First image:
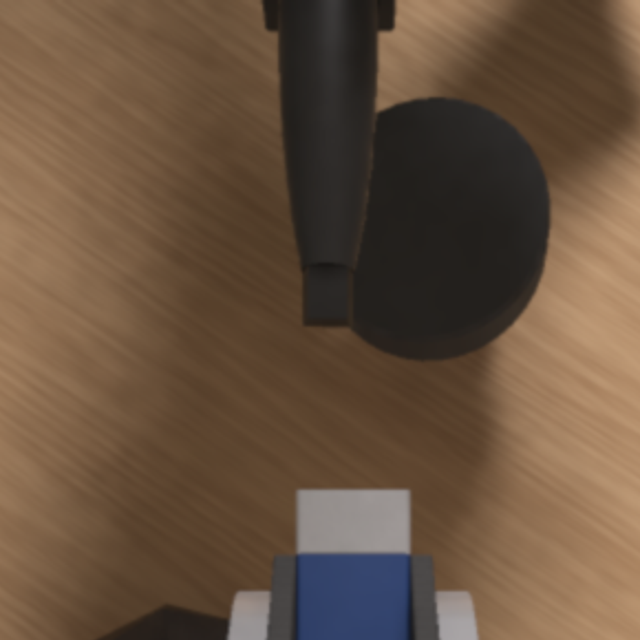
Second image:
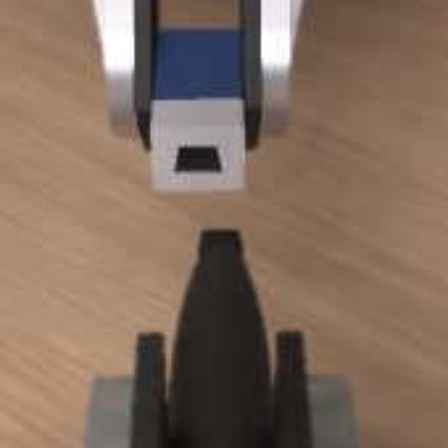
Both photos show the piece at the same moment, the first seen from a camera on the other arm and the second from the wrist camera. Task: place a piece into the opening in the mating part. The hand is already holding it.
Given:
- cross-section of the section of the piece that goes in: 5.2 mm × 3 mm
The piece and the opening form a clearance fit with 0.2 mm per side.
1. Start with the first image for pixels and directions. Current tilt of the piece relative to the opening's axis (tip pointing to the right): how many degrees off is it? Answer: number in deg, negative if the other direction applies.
0
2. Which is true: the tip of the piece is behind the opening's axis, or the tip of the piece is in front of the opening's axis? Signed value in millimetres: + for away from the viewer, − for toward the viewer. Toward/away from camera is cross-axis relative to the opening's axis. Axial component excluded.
-1
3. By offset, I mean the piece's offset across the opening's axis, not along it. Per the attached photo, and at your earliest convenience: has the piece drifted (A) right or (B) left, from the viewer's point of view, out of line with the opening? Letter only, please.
B
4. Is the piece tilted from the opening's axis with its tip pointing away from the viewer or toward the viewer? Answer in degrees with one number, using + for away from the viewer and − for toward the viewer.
3
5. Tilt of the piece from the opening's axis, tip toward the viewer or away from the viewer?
Away
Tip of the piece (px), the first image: [327, 323]
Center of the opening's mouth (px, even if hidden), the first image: [353, 497]
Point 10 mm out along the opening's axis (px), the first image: [353, 399]
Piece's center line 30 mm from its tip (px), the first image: [328, 18]
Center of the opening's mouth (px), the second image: [198, 159]
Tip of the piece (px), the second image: [220, 240]
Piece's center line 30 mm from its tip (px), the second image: [221, 421]
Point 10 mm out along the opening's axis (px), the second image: [197, 207]
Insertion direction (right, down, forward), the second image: [0.00, -0.72, 0.69]
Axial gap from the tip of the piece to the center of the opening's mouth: 18 mm
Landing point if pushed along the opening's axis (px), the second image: [219, 152]
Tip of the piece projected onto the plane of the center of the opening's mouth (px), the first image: [327, 495]
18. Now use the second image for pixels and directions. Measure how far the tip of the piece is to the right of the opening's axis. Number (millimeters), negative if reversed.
3
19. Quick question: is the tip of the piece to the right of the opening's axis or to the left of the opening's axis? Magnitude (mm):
Right, 3 mm
